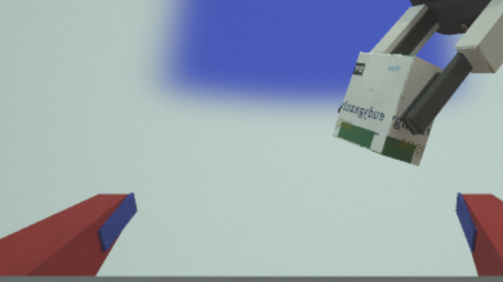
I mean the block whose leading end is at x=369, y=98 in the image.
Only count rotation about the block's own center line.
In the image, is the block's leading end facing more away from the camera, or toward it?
Toward
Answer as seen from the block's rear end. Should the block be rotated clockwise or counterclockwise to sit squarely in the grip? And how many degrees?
Clockwise, 4.6 deg
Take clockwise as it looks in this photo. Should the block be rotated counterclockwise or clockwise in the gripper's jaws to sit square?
Counterclockwise
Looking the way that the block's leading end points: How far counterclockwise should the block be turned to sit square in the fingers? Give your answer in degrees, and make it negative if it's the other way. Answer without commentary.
-4.6
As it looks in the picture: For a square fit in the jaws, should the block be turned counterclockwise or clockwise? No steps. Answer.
Counterclockwise
